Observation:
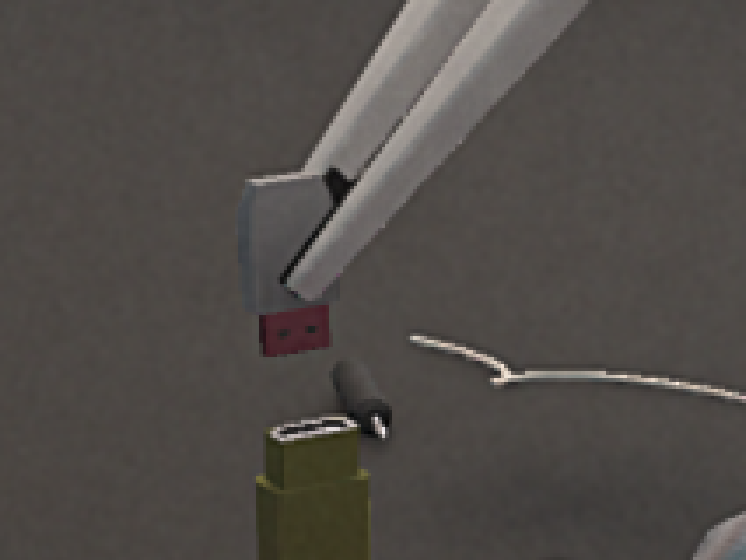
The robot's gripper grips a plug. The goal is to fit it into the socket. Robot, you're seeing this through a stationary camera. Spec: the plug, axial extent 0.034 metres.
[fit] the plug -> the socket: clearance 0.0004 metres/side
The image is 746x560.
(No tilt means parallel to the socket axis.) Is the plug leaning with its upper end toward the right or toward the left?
Its upper end is leaning toward the left.
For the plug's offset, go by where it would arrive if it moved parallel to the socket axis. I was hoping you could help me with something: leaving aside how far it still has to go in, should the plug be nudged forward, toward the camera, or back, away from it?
forward
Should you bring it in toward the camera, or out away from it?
In toward the camera
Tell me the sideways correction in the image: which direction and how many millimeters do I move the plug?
Right, 3.0 mm
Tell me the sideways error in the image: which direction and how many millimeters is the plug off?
Left, 3.0 mm
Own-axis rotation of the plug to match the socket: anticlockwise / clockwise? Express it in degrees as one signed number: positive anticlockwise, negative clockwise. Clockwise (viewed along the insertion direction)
0
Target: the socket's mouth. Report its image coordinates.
(311,428)
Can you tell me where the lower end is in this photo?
(293,350)
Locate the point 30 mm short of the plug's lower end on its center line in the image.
(284,199)
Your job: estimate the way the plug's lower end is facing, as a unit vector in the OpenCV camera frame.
[0.07, 0.98, 0.19]
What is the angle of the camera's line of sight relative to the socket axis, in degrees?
71°
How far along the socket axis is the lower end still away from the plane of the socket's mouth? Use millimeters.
14.1 mm
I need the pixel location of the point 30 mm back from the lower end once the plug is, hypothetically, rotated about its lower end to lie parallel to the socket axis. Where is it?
(290,201)
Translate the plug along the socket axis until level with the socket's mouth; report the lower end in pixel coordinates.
(295,419)
